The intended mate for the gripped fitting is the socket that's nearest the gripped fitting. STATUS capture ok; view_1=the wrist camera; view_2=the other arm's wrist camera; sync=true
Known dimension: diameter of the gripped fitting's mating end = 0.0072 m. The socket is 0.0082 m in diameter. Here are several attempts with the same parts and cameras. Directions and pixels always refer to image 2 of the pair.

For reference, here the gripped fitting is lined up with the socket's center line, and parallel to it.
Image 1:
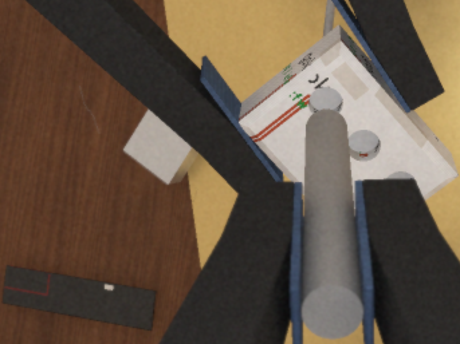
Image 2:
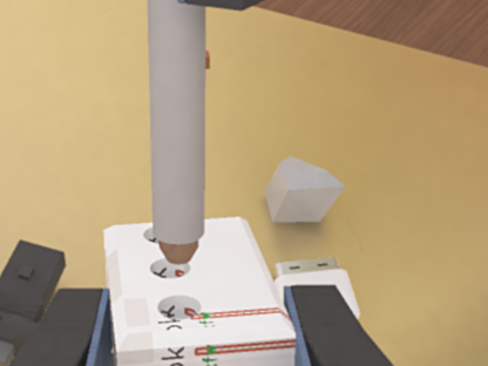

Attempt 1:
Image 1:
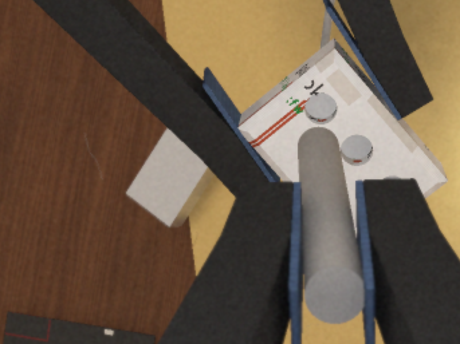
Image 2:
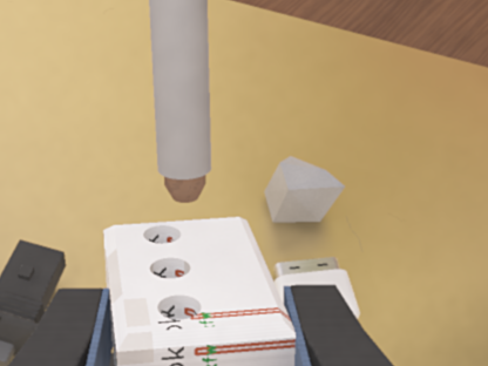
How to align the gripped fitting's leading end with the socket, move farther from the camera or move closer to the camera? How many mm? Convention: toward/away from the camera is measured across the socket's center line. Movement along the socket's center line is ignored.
0 mm
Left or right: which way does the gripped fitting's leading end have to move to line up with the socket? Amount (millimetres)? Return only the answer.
1 mm left
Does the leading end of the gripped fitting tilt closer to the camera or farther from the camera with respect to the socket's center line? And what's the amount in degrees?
1° closer
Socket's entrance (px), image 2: (179,307)
